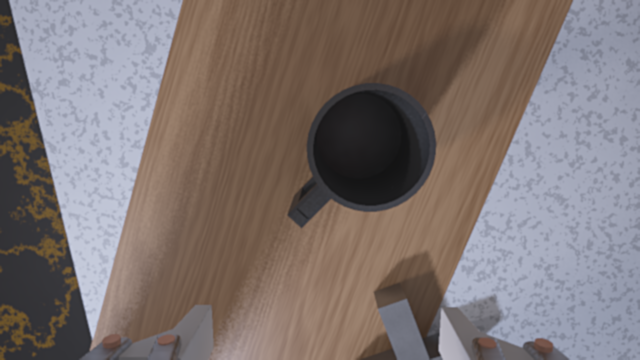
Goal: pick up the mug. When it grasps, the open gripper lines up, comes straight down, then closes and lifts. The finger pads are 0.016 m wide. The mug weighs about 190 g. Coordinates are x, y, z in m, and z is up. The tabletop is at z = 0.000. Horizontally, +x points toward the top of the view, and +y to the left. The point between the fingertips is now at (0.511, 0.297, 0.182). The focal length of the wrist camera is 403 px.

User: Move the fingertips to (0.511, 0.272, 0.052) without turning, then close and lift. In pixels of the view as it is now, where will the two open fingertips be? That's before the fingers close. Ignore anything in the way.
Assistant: (305, 219) and (423, 220)

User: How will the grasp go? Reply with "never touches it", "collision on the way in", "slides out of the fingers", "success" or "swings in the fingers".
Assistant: collision on the way in

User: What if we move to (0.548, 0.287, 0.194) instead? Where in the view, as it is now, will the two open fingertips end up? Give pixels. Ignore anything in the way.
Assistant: (230, 233) and (494, 234)

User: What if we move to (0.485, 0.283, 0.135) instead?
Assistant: (272, 323) and (439, 324)
